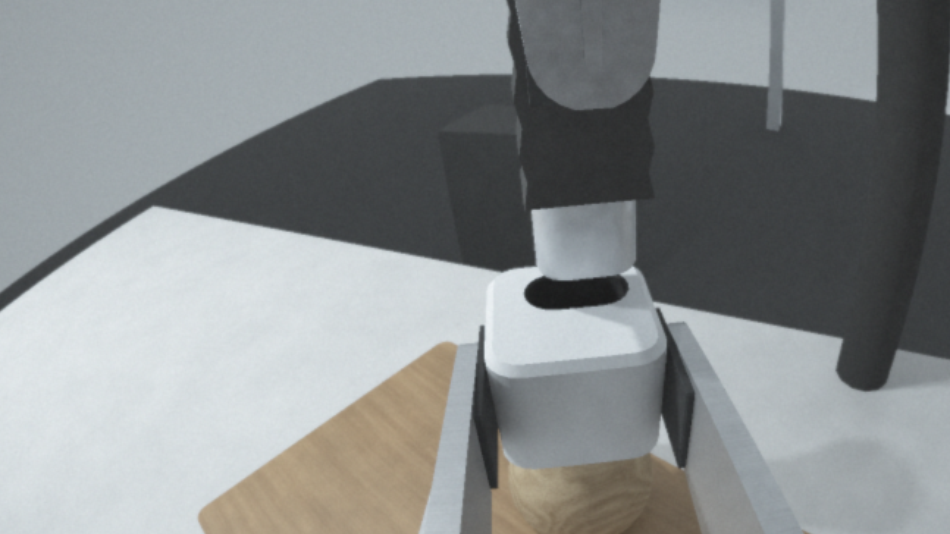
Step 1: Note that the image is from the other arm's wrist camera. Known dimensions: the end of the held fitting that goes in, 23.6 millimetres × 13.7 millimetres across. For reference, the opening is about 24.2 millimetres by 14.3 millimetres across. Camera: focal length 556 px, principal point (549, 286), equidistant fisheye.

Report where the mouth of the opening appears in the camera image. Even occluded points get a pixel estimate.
(576, 289)
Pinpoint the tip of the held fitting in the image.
(586, 264)
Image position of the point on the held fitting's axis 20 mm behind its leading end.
(582, 185)
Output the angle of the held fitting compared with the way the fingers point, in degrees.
5
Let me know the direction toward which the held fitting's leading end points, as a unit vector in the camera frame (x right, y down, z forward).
[0.08, 0.86, 0.50]
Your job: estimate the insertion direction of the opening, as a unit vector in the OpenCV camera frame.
[0.07, 0.83, 0.56]
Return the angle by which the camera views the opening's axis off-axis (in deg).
56
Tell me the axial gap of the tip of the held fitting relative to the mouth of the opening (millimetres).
6.1
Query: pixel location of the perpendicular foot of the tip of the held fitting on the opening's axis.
(575, 267)
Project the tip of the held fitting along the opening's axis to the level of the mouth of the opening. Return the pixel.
(587, 285)
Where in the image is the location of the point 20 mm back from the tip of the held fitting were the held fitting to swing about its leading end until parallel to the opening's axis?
(583, 187)
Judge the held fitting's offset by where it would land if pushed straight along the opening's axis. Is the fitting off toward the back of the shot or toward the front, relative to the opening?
Toward the back
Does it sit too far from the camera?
Yes.
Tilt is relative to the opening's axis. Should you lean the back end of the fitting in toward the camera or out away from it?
toward
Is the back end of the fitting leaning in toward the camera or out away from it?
away
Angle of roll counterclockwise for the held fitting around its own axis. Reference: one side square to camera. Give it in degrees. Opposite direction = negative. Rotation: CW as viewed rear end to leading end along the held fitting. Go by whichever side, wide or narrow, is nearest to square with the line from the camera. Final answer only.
+7
